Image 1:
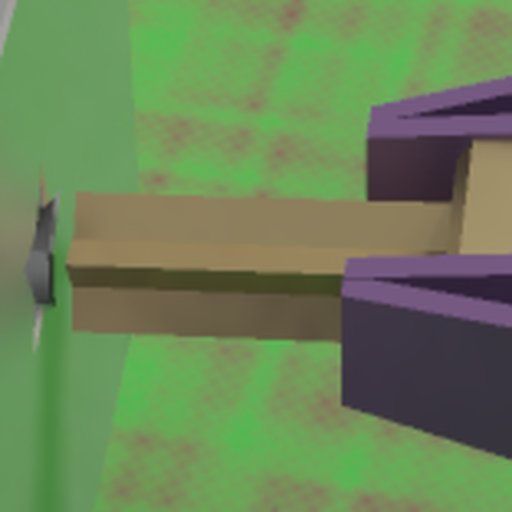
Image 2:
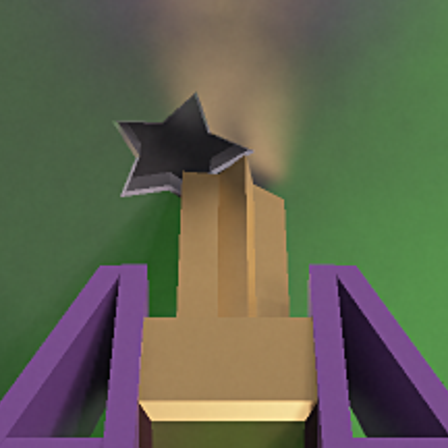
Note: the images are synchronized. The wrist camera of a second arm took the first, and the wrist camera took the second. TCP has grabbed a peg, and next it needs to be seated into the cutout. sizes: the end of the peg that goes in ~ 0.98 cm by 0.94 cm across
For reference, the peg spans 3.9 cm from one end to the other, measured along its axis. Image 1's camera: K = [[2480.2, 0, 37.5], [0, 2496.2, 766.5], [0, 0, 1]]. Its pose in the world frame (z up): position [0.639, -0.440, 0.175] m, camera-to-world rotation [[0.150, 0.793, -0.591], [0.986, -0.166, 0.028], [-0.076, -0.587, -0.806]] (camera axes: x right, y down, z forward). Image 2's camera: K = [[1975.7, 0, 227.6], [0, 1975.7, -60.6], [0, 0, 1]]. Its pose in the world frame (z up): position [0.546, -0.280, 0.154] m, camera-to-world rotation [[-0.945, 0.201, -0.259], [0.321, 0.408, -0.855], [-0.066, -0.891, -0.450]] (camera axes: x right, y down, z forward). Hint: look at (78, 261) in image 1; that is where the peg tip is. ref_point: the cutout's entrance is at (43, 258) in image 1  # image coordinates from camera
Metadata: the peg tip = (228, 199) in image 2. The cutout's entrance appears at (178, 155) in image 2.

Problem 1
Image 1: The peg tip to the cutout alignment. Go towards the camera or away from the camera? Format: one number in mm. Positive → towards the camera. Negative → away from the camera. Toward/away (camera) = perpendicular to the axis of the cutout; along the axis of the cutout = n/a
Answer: 6.0

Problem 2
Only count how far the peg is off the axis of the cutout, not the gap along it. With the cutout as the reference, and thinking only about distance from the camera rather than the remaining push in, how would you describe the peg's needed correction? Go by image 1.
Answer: Closer to the camera

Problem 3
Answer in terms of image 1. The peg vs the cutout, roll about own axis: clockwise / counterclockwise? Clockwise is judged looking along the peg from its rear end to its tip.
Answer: Clockwise
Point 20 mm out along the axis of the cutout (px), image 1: (327, 276)
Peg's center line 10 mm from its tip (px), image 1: (214, 266)
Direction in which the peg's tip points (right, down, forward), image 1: [-0.98, -0.07, 0.19]
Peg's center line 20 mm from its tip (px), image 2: (228, 329)
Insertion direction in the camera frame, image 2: [0.00, -0.45, 0.89]
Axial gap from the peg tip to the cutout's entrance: 1.5 mm
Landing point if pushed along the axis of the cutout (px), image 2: (228, 190)
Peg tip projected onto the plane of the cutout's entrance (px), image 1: (57, 259)
